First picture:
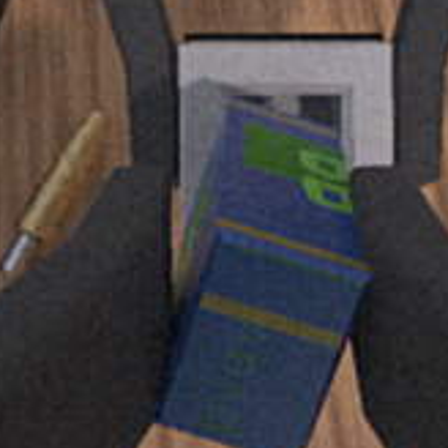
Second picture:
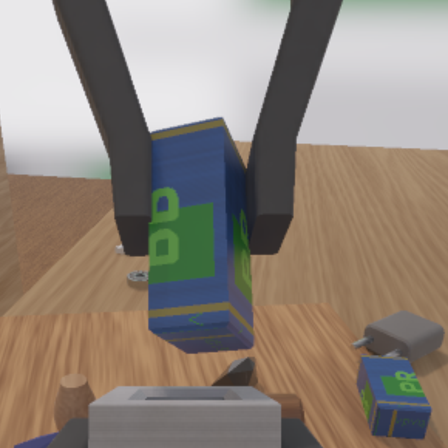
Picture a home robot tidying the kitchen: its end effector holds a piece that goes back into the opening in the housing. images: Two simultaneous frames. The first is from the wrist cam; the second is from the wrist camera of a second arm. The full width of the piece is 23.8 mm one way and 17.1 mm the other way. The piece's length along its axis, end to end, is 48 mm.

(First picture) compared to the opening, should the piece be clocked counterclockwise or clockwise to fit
counterclockwise
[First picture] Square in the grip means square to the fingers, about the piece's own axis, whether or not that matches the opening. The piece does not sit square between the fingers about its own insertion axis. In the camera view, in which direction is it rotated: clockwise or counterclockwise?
Clockwise
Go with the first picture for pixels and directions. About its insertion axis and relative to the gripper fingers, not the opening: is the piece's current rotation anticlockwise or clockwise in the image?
clockwise
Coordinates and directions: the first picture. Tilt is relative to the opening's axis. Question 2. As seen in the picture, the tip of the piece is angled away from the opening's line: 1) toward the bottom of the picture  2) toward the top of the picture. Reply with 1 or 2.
2
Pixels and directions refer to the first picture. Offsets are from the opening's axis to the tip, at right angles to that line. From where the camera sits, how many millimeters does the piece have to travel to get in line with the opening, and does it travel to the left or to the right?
4.4 mm, to the right
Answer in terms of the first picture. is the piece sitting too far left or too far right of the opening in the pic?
too far left
